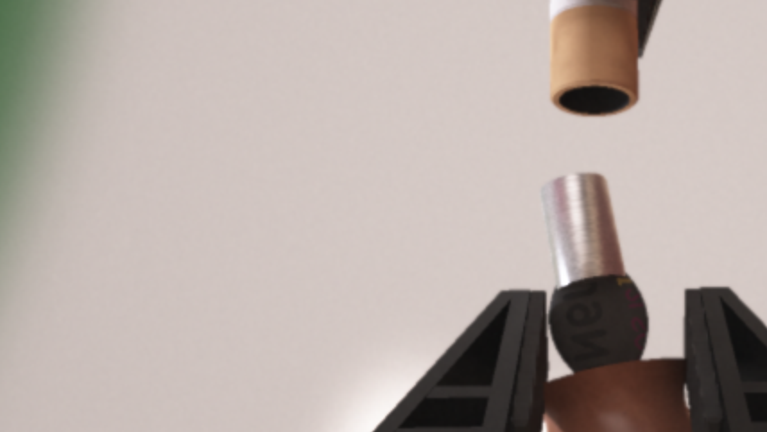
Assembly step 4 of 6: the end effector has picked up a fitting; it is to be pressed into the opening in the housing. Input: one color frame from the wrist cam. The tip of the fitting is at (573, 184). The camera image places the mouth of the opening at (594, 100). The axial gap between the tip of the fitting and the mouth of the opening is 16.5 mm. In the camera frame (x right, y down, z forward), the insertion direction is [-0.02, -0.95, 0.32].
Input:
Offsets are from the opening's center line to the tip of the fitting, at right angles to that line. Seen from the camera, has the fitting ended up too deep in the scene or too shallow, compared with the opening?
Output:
Too shallow

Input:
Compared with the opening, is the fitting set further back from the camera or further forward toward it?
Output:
Further forward

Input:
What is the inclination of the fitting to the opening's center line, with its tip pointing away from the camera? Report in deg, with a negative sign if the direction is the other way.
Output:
0

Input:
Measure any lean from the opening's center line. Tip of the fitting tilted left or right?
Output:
Left

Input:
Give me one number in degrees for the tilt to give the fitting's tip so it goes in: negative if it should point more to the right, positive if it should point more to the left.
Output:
-10°

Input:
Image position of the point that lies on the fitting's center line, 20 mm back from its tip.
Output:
(599, 325)

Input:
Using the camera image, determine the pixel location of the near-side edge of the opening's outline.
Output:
(594, 85)

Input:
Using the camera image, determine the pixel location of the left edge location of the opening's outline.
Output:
(558, 100)

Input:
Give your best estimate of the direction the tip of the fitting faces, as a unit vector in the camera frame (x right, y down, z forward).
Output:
[-0.19, -0.93, 0.31]

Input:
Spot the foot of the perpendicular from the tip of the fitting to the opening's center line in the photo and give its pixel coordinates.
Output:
(595, 204)

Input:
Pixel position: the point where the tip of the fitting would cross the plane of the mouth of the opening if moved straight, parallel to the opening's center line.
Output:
(572, 75)
